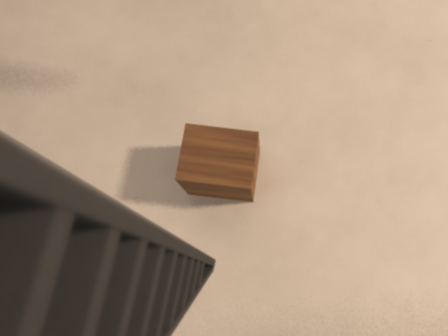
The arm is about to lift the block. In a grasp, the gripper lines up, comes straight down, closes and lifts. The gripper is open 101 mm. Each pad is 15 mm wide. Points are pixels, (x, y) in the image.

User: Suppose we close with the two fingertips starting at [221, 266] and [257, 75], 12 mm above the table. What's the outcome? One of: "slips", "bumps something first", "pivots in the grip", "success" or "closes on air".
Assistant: success
